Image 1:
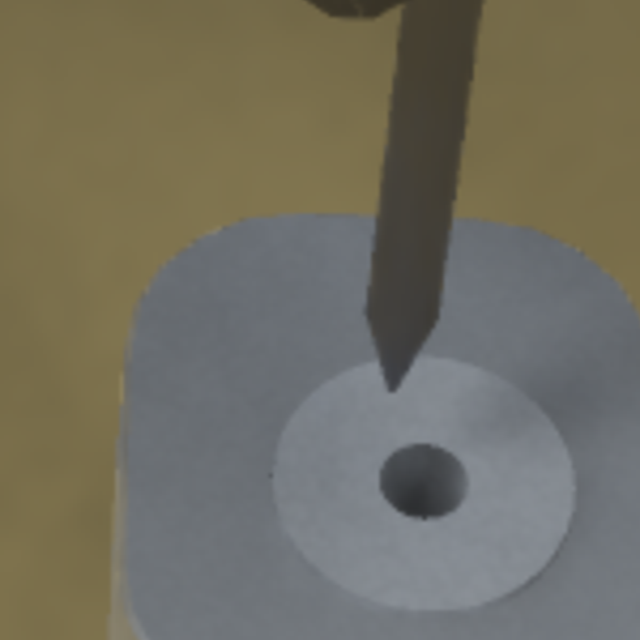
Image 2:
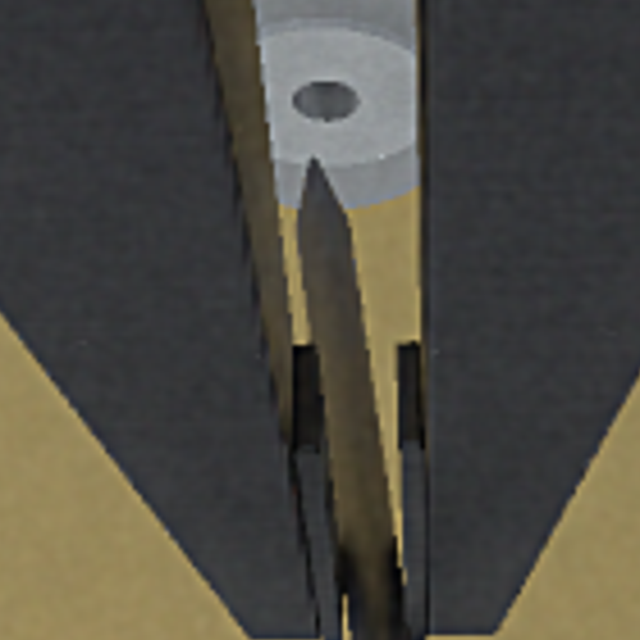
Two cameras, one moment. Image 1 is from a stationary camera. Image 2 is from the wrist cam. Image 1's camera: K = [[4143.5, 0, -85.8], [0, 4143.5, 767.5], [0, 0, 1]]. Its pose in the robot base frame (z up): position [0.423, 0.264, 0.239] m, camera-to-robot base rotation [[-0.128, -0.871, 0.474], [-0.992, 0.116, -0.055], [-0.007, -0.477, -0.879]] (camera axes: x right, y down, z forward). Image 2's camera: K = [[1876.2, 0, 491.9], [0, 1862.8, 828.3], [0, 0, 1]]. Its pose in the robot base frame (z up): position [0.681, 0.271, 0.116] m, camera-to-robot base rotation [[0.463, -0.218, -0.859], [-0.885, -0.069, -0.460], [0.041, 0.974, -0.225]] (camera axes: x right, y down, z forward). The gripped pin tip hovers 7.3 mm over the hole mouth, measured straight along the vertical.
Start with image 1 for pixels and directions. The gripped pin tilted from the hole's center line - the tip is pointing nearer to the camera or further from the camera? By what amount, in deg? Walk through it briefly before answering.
If it were straight, the gripped pin would be seen about 34° from end-on
It's seen about 44° from end-on
Its tail end leans 44 - 34 = 10° further from the camera, so its tip points nearer to the camera
=> Nearer, 10 degrees
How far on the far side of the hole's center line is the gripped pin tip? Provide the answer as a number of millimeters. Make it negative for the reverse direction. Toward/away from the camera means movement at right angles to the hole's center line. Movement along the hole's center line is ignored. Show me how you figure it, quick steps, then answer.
Image 1: tip at x=392, y=388, hole at x=423, y=481
Image 2: tip at x=313, y=159, hole at x=326, y=101
Let g be the gap along the axis, d the offset away from image 1's camera, and s the offset to the right in image 1
s ≈ -2.9 mm
In image 1 it looks 5.2 mm out along the axis: 0.55 g + 0.84 d + 0.01 s = 5.2
In image 2 it looks 4.4 mm out along the axis: 0.83 g - 0.42 d + 0.38 s = 4.4
Solving: g = 7.3 mm, d = 1.4 mm
=> 1.4
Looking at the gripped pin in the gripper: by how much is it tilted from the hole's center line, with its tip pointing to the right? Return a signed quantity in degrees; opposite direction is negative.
2
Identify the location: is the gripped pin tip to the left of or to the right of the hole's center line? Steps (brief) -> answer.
Tip at x=392, y=388, hole at x=423, y=481
Gap along the axis ≈ 7.3 mm
Pushed straight in, it lands at x=380, y=454
Its miss has a component of 46.8 px to the left
Scale that way ≈ 16.22 px/mm
Offset = 46.8 / 16.22 = 2.9 mm
=> Left
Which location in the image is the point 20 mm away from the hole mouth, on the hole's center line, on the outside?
x=458, y=294
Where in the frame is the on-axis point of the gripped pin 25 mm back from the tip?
x=432, y=77
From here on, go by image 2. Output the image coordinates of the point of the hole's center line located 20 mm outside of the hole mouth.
x=331, y=322
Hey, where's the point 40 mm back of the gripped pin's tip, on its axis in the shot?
x=375, y=600
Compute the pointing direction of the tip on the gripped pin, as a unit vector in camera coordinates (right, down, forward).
[-0.15, -0.92, 0.35]
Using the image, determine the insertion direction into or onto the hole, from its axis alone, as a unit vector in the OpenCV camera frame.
[-0.04, -0.97, 0.22]
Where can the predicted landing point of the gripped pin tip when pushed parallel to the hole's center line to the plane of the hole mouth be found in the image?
x=311, y=78
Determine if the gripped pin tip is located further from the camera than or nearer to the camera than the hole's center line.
Nearer
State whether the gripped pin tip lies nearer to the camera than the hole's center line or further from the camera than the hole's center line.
Nearer
